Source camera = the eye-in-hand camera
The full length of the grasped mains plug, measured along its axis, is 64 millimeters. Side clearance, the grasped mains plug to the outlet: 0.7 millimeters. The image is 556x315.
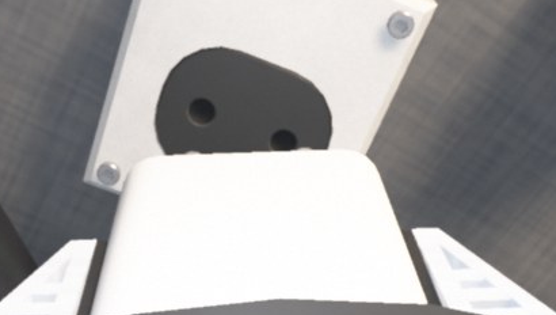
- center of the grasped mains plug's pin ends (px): (248, 160)
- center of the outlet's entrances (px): (242, 127)
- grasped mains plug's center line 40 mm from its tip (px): (255, 288)
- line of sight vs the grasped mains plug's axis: 24°
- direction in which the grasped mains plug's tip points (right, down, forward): [-0.01, -0.56, 0.83]
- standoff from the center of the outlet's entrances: 38.4 mm
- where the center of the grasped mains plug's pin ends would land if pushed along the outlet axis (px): (261, 92)

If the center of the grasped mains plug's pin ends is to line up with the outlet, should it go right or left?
left

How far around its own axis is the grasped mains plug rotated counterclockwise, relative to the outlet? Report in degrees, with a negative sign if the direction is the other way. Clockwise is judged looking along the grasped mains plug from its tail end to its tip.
22

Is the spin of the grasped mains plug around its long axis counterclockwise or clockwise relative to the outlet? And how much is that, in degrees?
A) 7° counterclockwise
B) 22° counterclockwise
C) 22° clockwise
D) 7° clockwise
B

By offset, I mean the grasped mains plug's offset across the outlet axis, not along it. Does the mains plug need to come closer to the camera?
No.

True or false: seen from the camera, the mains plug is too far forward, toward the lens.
True
